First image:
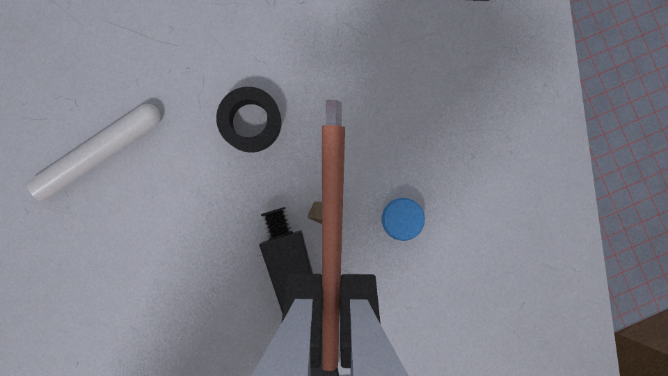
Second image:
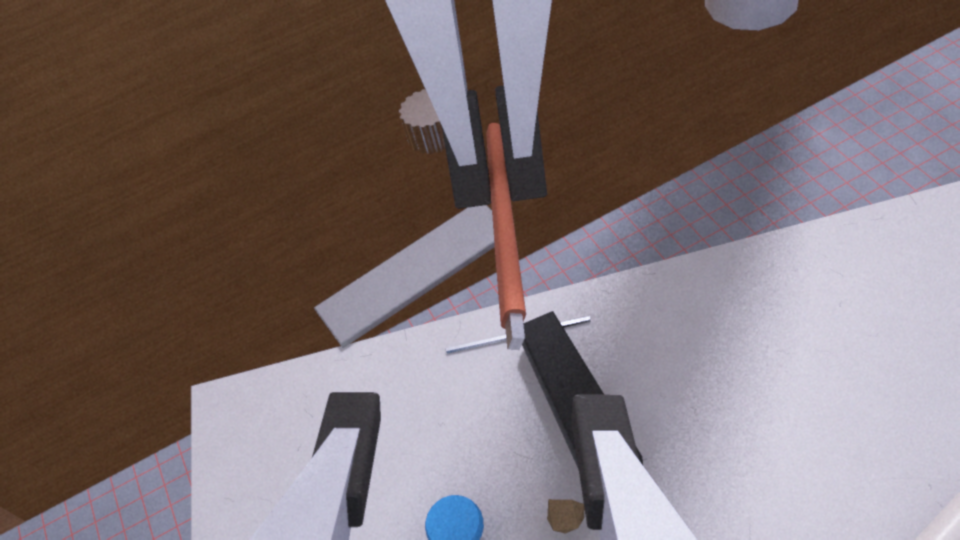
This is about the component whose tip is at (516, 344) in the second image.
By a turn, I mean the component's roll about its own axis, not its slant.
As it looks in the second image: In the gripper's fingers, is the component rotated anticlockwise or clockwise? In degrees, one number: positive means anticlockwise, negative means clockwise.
-20
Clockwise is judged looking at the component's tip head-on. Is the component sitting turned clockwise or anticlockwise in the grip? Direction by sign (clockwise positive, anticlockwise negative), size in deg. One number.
20
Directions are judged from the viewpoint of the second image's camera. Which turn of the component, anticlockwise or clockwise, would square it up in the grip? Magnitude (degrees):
Anticlockwise, 20°
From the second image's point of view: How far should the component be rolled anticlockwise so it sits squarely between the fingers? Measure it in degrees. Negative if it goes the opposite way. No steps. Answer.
20
